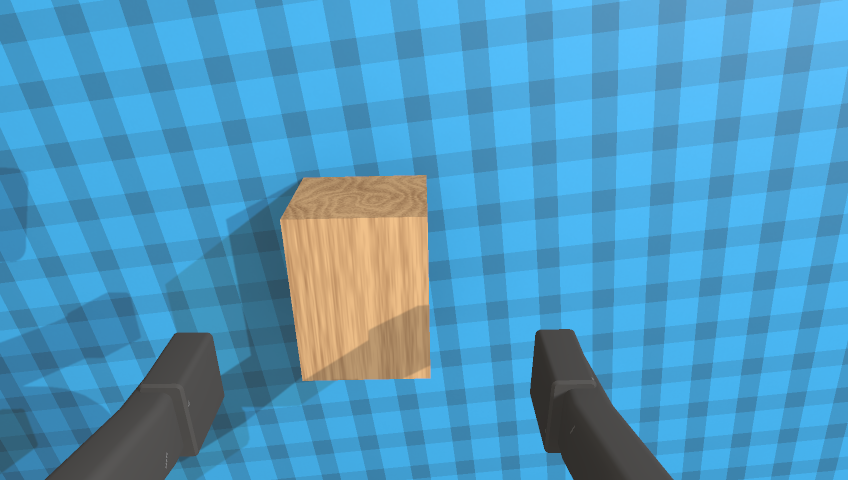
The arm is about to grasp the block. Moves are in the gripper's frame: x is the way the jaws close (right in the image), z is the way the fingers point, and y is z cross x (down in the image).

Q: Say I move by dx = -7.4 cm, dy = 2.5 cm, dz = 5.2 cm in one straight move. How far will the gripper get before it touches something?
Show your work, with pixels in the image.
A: Path of the gripper's tip: [375, 364] to [154, 326]
Height above the table: 6.3 cm to 1.1 cm
After 5.8 cm, a finger hits the block at [339, 312].
Answer: About 5.8 cm

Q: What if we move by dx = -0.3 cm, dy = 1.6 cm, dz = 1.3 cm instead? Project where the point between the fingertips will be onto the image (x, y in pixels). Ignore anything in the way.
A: [371, 381]

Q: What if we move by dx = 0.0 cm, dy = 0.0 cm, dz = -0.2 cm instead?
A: [375, 369]
